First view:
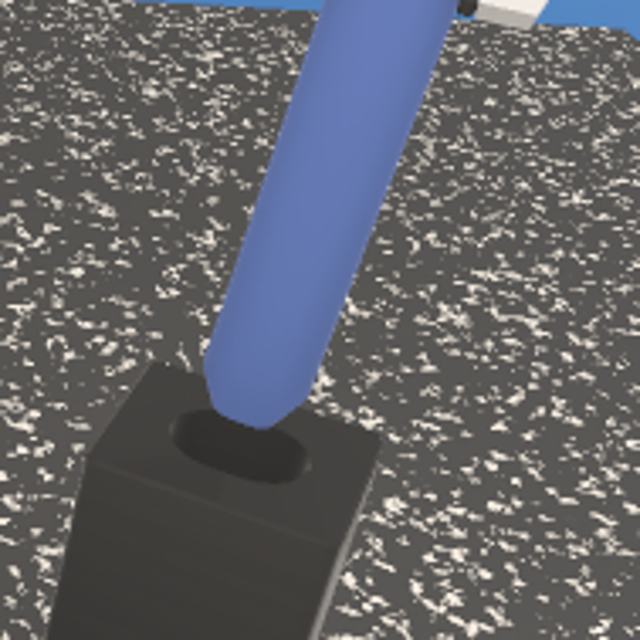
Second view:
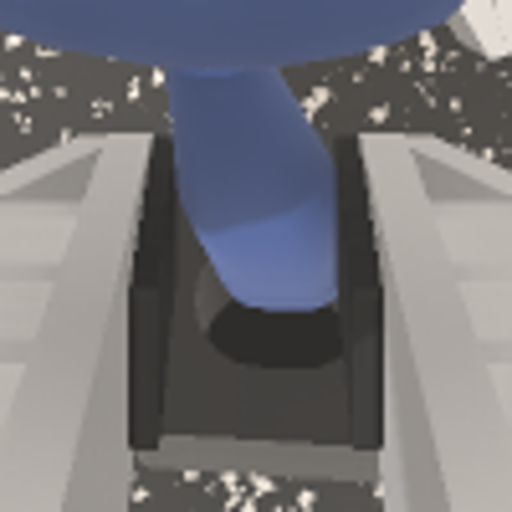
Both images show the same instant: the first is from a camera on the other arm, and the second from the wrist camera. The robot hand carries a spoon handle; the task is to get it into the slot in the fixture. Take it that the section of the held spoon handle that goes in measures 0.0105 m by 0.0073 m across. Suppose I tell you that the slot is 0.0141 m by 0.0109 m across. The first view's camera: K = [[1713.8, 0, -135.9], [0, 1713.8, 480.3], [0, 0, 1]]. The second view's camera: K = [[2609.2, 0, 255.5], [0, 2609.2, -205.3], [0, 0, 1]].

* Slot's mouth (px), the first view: (239, 445)
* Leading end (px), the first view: (243, 411)
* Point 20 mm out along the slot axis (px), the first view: (290, 268)
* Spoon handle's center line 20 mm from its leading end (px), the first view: (308, 229)
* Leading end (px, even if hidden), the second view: (286, 269)
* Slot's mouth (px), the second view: (281, 300)
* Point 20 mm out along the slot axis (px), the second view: (283, 263)
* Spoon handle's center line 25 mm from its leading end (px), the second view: (270, 221)
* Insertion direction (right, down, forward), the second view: [0.00, 0.32, 0.95]
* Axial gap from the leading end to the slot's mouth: 5 mm
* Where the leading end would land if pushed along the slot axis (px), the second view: (286, 278)
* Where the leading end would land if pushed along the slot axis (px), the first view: (231, 453)
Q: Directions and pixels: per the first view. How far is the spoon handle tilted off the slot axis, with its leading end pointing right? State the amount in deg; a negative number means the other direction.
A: -3
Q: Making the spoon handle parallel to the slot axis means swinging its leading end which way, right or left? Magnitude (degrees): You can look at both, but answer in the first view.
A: 3° right
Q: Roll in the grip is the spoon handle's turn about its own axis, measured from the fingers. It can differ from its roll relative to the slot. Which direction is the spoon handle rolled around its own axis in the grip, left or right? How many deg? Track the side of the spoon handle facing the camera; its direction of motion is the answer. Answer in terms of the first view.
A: 2° left
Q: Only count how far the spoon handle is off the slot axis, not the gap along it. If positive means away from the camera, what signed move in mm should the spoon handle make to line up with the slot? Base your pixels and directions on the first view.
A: +2 mm
